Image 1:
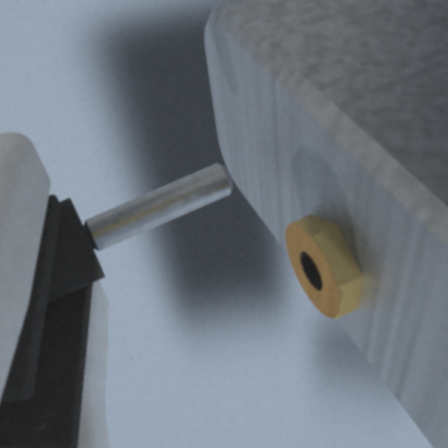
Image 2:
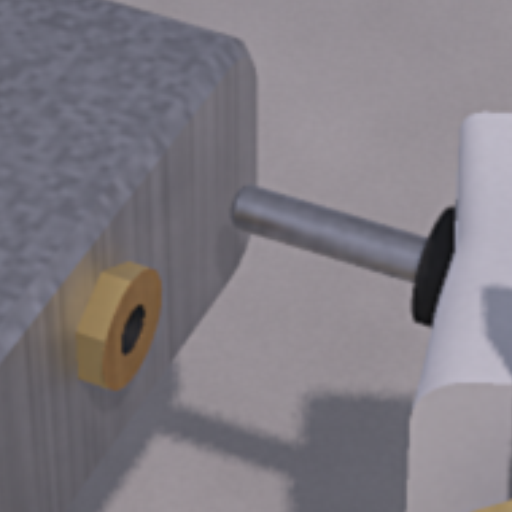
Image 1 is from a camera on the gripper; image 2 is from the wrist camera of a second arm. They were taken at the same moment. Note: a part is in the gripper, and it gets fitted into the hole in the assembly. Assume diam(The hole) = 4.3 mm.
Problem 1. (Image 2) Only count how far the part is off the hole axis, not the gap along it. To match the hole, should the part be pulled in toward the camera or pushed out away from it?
Pulled in
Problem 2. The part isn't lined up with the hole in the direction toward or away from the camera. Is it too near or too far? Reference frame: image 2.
Too far
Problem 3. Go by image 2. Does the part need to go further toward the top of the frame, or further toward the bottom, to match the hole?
Further toward the bottom
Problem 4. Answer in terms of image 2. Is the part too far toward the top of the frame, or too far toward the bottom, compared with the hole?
Too far toward the top
